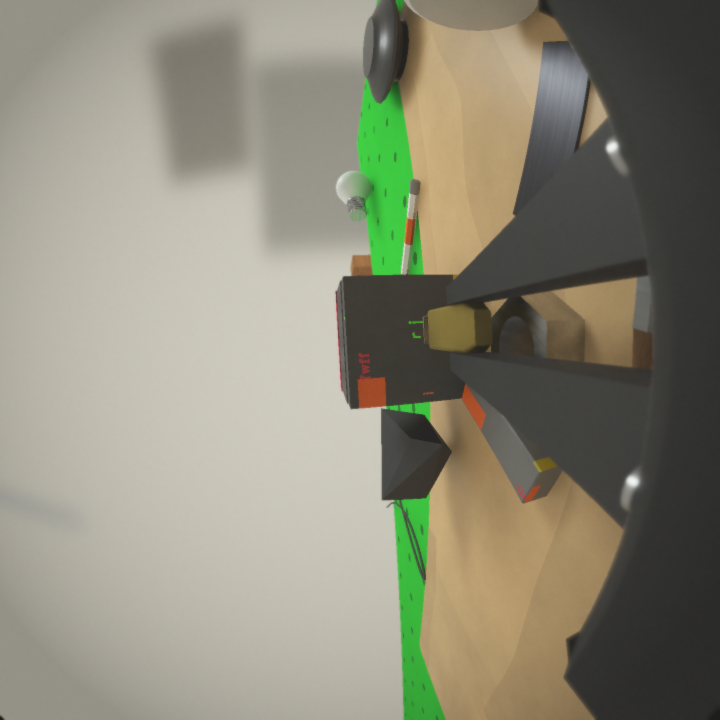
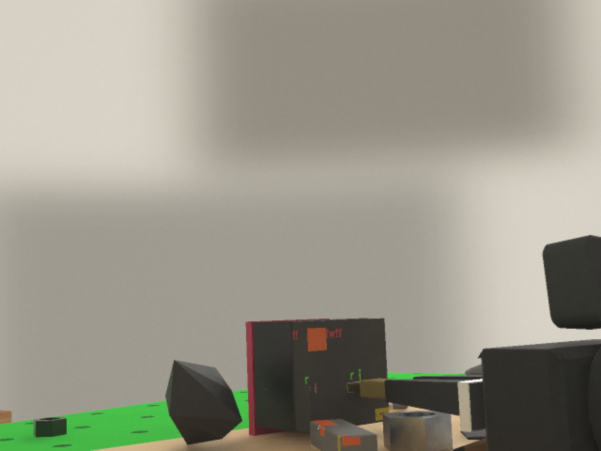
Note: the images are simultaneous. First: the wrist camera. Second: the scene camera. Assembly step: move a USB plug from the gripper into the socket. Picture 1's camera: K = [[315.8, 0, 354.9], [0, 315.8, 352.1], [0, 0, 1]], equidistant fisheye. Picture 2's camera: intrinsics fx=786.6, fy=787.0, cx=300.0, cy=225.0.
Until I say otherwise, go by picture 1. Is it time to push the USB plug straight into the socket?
Yes. It's lined up and straight, so guide it straight in.
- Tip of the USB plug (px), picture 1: (429, 329)
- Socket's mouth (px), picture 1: (429, 329)
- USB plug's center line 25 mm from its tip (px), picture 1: (450, 328)
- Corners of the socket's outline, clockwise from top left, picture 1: (423, 316), (433, 316), (434, 342), (424, 343)
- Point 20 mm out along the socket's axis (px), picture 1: (445, 329)
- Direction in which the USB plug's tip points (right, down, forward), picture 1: [-0.10, -0.06, 0.99]
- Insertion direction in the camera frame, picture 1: [-0.10, -0.05, 0.99]
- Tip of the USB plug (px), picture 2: (355, 386)
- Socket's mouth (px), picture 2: (355, 386)
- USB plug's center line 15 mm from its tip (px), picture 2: (373, 387)
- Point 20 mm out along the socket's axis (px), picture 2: (379, 388)
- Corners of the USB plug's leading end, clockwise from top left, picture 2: (348, 383), (363, 381), (363, 389), (348, 391)
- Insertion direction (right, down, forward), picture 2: [-0.62, 0.12, 0.78]
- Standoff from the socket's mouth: 0.2 mm
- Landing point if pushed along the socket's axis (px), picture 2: (355, 386)
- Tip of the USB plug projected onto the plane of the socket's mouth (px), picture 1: (429, 329)
